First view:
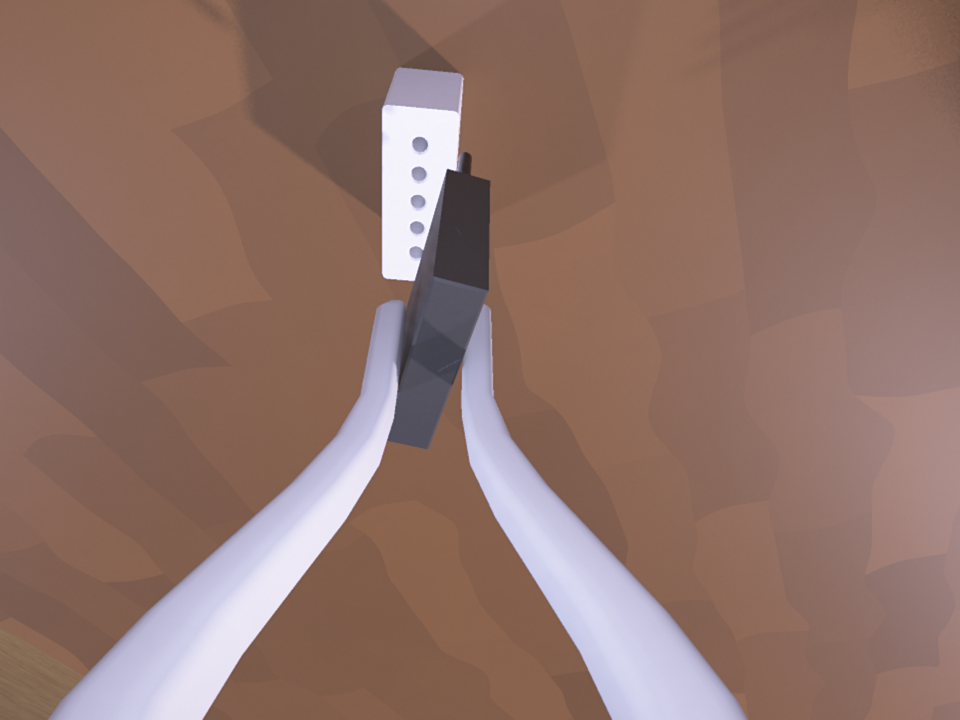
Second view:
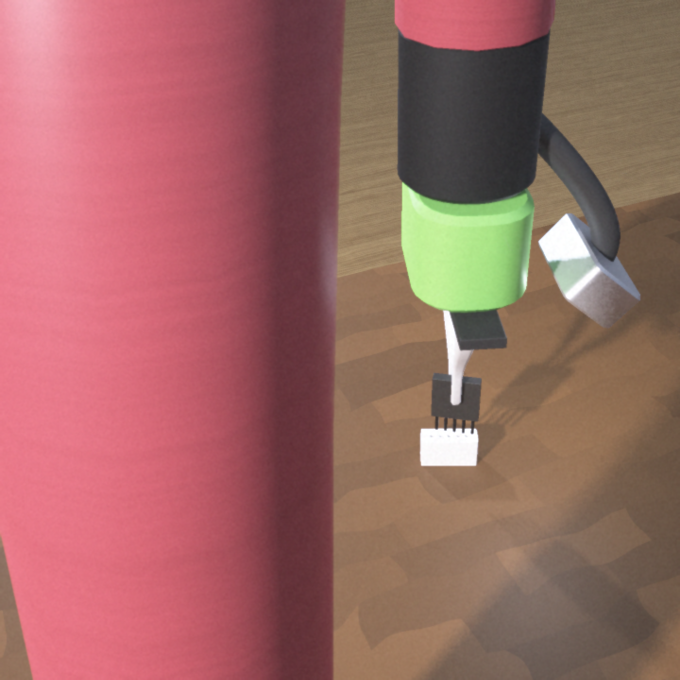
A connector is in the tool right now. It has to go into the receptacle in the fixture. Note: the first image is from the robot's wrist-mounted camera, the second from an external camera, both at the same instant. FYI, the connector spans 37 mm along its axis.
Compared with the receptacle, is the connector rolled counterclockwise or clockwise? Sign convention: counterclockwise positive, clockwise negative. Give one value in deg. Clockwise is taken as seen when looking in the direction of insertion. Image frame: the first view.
-12

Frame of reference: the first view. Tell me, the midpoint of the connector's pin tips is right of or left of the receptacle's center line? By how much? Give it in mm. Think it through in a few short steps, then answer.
Tip at (447, 216), receptacle at (417, 202)
Gap along the axis ≈ 7.7 mm
Pushed straight in, it lands at (450, 193)
Its miss has a component of 31.0 px right
Scale that way ≈ 5.94 px/mm
Offset = 31.0 / 5.94 = 5.2 mm
So: Right, 5.2 mm

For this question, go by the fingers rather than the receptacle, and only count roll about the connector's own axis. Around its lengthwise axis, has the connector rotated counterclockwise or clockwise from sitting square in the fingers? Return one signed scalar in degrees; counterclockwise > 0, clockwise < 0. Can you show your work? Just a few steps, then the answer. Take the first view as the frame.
Across its tip, its midline runs from (441, 214) to (453, 217)
Square in the fingers, that would run from (441, 216) to (453, 216)
So it's rolled about 17° clockwise
So: -17

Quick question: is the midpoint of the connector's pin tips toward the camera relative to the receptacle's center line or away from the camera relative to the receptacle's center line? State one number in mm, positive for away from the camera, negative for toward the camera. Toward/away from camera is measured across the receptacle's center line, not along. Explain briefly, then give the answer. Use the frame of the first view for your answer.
The first view: tip at (447, 216), receptacle at (417, 202)
The second view: tip at (454, 431), receptacle at (449, 435)
Let g be the gap along the axis, d the offset away from the first view's camera, and s the offset to the right in the first view
s ≈ 5.2 mm
In the first view it looks 1.1 mm out along the axis: 0.48 g + 0.88 d - 0.04 s = 1.1
In the second view it looks 2.6 mm out along the axis: 0.77 g - 0.01 d - 0.64 s = 2.6
Solving: g = 7.7 mm, d = -2.7 mm
So: -2.7
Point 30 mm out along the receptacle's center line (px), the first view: (397, 307)
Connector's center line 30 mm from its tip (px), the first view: (434, 334)
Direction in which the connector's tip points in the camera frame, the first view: [0.02, -0.65, 0.76]
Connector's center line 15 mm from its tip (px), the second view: (455, 410)
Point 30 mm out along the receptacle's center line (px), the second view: (451, 394)
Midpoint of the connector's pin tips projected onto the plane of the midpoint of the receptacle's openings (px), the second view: (453, 441)

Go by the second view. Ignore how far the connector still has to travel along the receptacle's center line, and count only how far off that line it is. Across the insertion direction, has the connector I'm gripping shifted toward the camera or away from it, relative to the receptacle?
It has shifted toward the camera.
